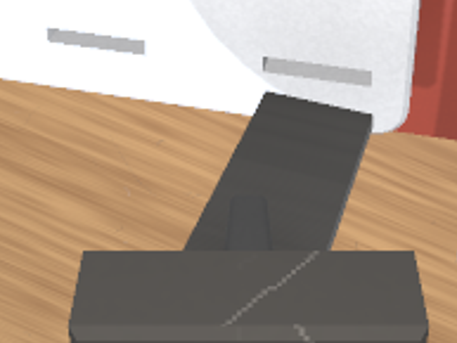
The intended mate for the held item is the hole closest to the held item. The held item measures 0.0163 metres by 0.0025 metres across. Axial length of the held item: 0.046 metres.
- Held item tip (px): [318, 108]
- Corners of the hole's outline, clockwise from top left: [263, 56], [372, 71], [371, 86], [263, 71]
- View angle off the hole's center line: 38°
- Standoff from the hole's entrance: 0.0066 m
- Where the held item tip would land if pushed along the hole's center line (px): [325, 80]

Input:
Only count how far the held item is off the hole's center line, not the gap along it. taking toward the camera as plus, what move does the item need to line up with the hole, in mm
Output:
+1.2 mm

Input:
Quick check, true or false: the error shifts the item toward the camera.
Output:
False

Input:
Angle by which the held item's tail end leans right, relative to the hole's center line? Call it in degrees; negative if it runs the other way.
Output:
-7

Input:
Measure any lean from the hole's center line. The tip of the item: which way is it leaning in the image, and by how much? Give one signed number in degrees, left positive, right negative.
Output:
-7°

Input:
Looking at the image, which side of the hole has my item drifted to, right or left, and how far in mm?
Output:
Right, 1.6 mm

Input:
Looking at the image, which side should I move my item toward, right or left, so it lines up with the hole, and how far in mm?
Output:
Left, 1.6 mm
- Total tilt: 7°
